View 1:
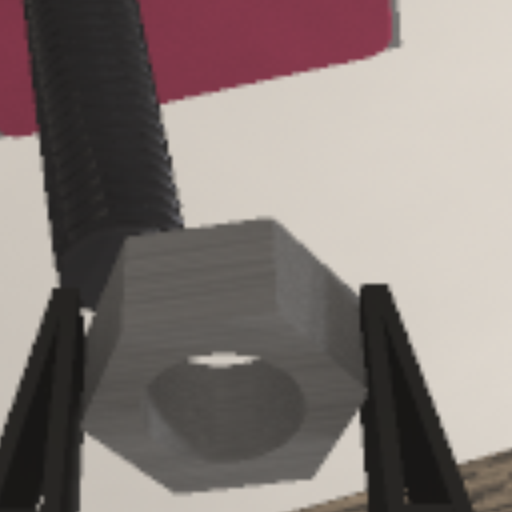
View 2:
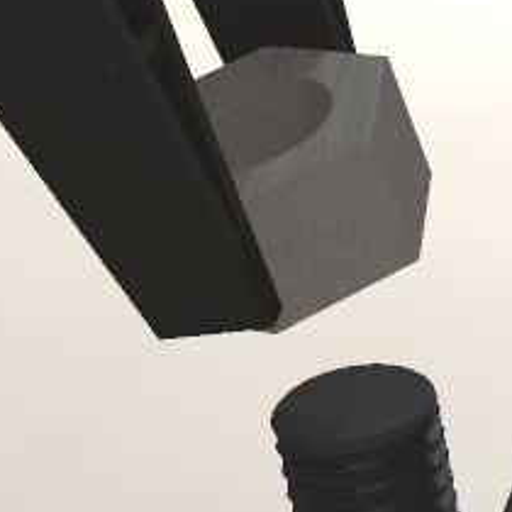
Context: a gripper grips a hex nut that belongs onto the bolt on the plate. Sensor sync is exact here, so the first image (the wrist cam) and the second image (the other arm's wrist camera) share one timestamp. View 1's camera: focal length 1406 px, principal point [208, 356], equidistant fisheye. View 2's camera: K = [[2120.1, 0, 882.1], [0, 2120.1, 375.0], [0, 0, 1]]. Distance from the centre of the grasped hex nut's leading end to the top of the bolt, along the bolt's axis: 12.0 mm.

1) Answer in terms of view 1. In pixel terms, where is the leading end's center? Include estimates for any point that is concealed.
[221, 312]

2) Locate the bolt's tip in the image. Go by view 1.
[124, 275]

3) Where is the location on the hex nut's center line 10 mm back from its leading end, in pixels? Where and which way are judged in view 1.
[222, 383]

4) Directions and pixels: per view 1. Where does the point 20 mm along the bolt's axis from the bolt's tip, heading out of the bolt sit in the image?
[148, 418]

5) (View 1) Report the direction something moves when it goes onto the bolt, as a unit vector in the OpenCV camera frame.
[-0.16, -0.79, 0.58]

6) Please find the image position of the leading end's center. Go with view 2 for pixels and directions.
[296, 244]

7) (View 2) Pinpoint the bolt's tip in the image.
[353, 401]

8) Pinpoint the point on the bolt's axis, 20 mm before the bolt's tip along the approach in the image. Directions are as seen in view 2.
[311, 210]

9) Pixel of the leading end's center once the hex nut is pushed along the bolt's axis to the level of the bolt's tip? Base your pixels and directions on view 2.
[320, 354]

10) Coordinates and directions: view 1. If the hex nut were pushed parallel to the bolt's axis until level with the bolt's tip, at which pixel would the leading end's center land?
[203, 229]

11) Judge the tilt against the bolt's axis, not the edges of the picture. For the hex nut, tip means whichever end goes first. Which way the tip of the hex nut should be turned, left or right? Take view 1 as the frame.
It should be turned to the left.

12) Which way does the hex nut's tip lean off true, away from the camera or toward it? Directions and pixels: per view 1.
Away

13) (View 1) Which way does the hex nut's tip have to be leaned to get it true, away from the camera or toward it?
Toward

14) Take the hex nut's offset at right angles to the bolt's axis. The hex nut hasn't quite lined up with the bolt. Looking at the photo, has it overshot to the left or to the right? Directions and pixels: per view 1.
It has overshot to the right.

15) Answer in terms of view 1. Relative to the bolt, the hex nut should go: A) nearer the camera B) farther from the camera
B

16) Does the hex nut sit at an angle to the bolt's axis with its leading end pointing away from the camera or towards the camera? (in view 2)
away

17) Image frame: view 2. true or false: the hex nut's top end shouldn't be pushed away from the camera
false

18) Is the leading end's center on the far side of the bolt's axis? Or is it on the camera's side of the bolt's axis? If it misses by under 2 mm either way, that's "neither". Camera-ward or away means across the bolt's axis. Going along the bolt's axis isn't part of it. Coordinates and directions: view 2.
far side

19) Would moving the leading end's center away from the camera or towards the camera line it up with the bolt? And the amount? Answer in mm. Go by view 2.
towards, 10.9 mm
